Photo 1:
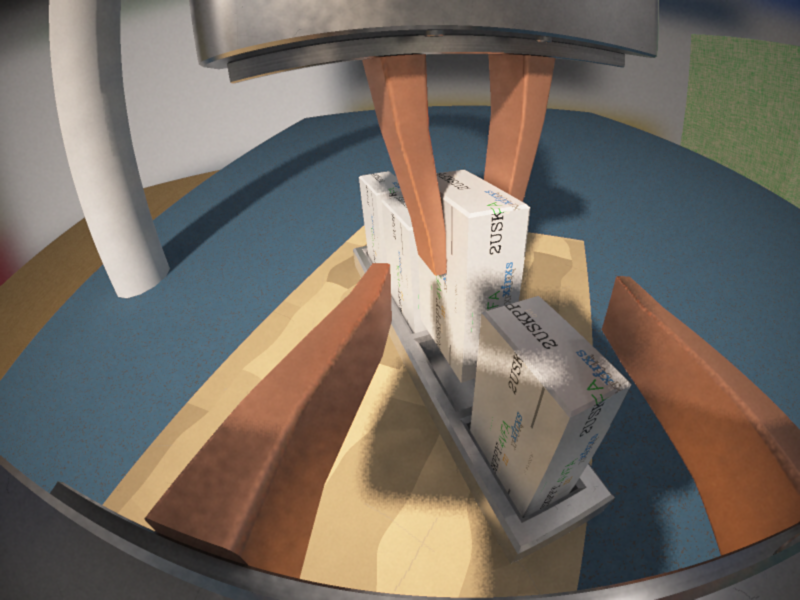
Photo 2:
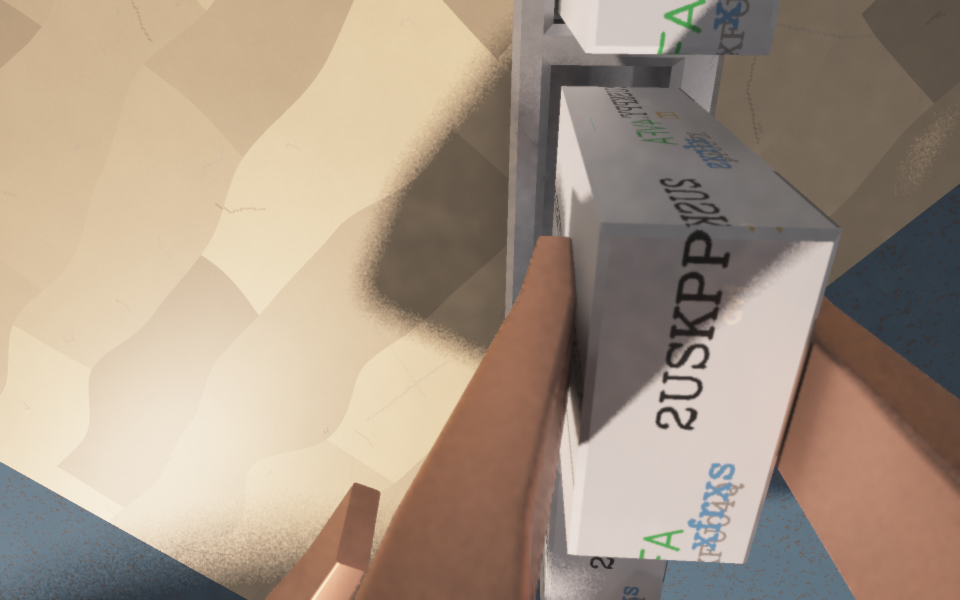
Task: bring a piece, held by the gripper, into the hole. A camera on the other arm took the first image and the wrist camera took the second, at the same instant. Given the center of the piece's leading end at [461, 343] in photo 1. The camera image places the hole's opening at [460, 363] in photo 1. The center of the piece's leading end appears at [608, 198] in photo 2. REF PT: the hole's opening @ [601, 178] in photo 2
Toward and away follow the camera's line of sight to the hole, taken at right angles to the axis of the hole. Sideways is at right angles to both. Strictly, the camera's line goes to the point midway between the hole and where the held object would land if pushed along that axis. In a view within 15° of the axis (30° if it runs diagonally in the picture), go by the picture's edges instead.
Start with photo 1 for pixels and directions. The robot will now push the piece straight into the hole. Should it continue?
Yes. It's lined up and straight, so slide it straight in.
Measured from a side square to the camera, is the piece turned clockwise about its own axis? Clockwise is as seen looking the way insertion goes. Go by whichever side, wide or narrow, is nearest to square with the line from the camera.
no
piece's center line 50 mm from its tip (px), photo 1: [465, 243]
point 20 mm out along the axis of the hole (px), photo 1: [462, 331]
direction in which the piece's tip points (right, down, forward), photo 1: [0.05, 0.81, 0.59]
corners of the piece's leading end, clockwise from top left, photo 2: [566, 90], [673, 92], [645, 291], [553, 289]
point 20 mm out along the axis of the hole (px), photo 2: [612, 209]
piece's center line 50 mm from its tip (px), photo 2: [650, 320]
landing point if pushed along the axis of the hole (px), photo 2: [601, 179]
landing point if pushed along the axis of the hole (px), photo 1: [460, 363]
